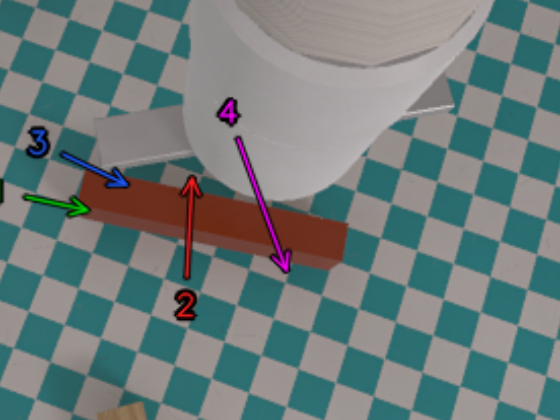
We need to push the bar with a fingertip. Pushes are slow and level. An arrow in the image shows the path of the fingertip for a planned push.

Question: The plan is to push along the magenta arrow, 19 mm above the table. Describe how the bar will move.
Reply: It slides, and turns clockwise by about 25° (seen from above).
